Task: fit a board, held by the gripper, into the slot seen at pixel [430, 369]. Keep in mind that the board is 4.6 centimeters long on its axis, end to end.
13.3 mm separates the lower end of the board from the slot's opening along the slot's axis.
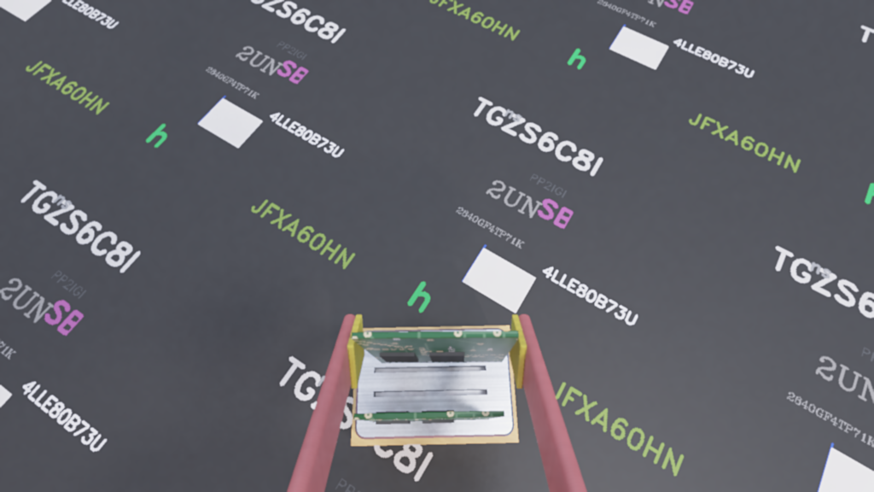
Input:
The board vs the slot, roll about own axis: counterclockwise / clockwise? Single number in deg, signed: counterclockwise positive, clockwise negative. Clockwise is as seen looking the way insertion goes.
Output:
-1.1

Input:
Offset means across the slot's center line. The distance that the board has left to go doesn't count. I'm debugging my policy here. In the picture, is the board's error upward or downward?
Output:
Upward

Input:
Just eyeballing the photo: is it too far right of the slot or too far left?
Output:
It's too far right.

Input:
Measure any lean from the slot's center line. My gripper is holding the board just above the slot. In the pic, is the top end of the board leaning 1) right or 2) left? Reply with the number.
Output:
2

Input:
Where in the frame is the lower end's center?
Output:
(441, 360)

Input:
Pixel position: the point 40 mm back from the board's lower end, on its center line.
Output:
(435, 339)

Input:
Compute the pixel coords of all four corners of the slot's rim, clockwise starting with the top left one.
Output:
(374, 367), (486, 365), (486, 370), (373, 373)

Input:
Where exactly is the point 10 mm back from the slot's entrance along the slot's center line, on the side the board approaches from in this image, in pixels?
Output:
(429, 365)

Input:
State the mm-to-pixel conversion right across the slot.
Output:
2.8

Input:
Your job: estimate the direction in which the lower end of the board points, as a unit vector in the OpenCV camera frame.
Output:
[0.04, 0.36, 0.93]

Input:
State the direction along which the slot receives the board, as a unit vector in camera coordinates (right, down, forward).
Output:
[0.00, 0.36, 0.93]

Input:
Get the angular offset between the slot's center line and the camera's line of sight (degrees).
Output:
6.5 degrees

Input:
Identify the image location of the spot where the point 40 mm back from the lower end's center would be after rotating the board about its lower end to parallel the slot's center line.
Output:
(443, 339)

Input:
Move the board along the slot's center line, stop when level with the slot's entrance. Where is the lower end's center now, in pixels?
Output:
(441, 365)
